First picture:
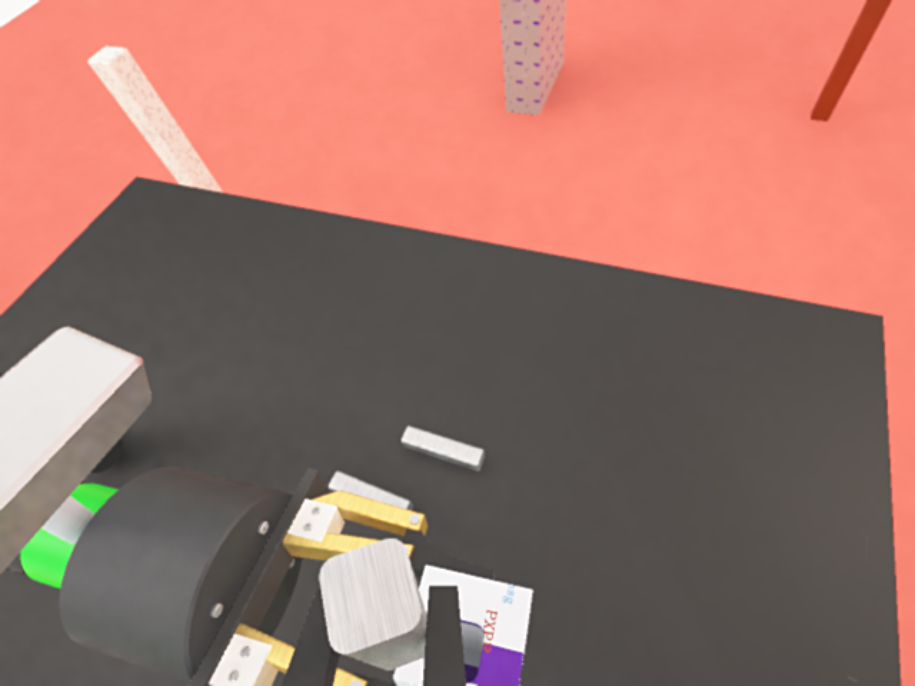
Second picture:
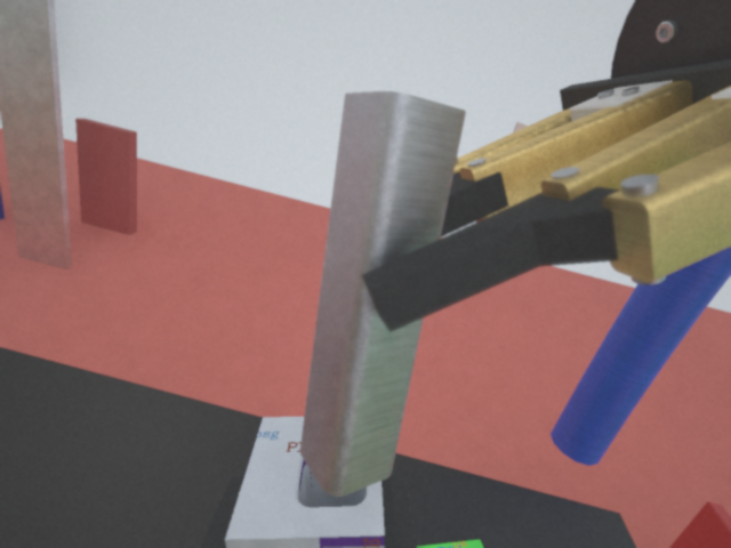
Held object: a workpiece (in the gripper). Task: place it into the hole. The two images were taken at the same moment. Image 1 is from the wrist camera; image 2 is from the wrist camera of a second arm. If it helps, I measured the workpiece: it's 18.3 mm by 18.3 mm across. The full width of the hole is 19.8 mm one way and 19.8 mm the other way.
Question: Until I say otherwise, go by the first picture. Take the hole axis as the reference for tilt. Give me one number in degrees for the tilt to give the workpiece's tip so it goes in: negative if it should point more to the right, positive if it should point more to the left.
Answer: -4°

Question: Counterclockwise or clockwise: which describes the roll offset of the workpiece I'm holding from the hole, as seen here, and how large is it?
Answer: Counterclockwise, 32°.

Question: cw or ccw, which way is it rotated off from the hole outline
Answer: ccw

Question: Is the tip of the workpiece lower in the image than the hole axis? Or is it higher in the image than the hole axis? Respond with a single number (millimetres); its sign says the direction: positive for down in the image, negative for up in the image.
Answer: 1.0

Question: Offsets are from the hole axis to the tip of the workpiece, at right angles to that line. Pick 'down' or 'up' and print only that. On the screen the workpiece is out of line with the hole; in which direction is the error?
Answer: down

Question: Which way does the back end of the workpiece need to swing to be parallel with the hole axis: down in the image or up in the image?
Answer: up

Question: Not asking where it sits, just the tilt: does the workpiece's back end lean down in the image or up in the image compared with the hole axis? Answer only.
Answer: down

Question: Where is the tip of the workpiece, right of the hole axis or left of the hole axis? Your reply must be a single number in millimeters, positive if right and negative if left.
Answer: -16.1

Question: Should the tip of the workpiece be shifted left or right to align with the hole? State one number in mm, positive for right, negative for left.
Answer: 16.1

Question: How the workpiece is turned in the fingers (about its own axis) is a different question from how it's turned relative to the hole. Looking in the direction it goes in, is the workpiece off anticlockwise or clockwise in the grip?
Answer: anticlockwise
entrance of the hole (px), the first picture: (454, 647)
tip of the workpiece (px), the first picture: (402, 632)
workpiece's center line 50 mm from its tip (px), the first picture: (385, 612)
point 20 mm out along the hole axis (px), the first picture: (451, 631)
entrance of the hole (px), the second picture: (333, 474)
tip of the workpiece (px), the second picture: (345, 459)
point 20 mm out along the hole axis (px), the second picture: (330, 421)
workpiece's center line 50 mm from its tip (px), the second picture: (378, 260)
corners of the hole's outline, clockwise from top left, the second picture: (304, 449), (366, 448), (367, 504), (294, 505)
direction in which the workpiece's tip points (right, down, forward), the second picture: [-0.15, 0.95, 0.28]
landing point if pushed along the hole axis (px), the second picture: (347, 523)
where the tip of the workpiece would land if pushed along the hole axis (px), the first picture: (410, 651)
